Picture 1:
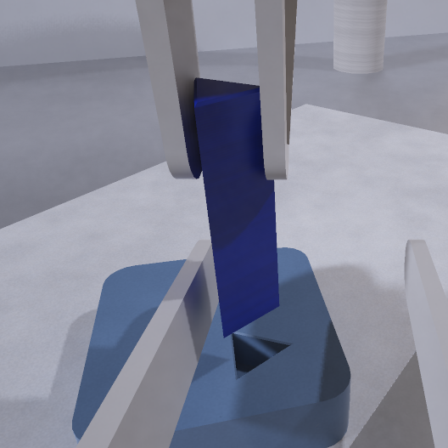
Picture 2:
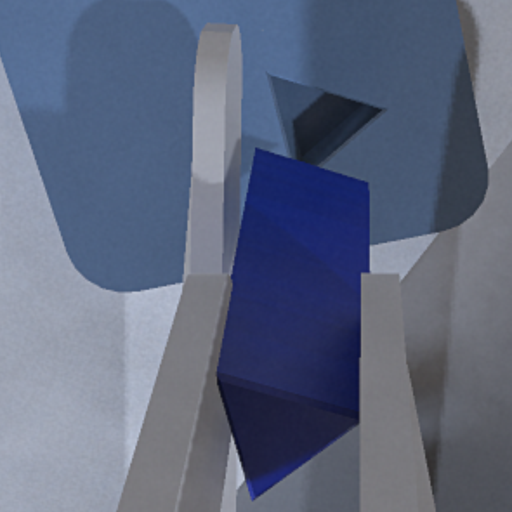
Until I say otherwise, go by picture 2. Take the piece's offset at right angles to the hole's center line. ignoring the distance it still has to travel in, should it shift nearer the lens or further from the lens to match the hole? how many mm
nearer the lens, 5.1 mm
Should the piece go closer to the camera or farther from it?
Closer
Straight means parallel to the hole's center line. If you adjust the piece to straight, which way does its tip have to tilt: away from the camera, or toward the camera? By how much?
Away from the camera, 3 degrees
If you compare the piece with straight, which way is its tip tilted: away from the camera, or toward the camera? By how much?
Toward the camera, 3 degrees
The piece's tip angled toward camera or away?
toward
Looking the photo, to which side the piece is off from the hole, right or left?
Left
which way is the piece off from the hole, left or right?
left
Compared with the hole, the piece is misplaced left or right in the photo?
Left
